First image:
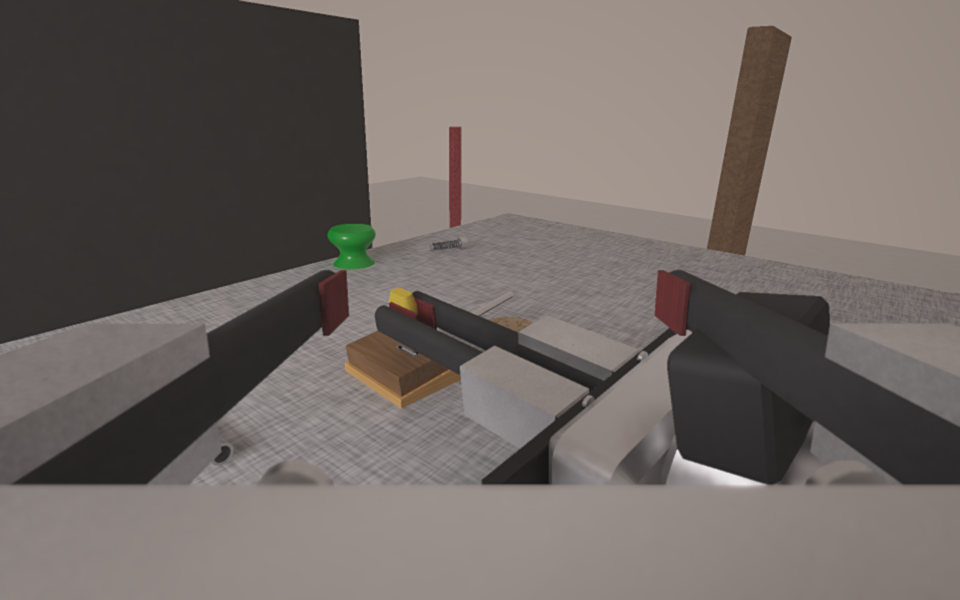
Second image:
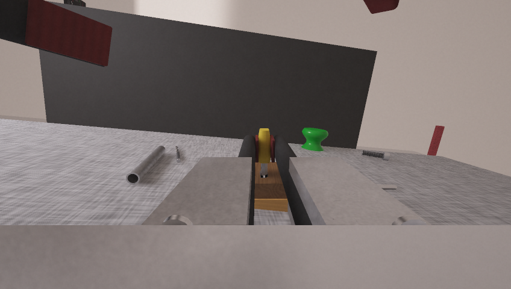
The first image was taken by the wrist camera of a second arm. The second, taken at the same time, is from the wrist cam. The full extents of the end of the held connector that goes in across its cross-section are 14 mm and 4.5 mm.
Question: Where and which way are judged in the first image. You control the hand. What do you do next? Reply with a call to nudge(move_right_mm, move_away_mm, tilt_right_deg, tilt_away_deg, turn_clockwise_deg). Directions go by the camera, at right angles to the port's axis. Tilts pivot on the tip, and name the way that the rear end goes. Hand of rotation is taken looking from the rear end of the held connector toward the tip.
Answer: nudge(-0.1, 0.1, 0, 0, 0)
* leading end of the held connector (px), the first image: (408, 347)
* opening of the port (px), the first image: (409, 349)
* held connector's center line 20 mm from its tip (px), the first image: (403, 313)
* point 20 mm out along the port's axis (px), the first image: (404, 315)
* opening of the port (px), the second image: (264, 174)
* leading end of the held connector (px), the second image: (264, 172)
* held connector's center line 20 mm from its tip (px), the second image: (264, 145)
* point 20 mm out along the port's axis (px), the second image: (264, 147)
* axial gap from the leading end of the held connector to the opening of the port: 2 mm
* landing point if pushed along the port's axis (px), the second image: (264, 174)
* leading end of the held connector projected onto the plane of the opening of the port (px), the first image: (409, 349)
